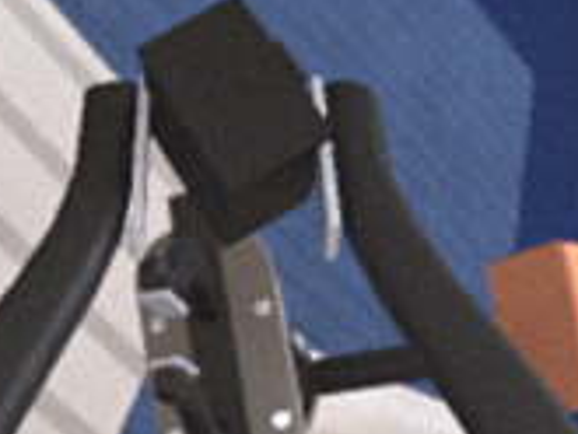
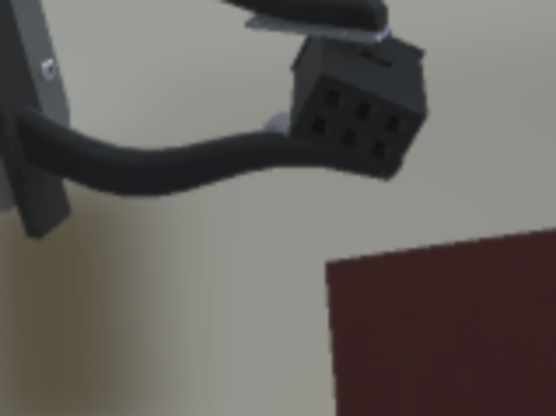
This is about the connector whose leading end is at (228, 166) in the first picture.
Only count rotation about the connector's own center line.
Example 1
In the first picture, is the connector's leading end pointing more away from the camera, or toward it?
away
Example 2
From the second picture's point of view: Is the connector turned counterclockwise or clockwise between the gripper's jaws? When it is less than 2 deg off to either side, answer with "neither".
clockwise
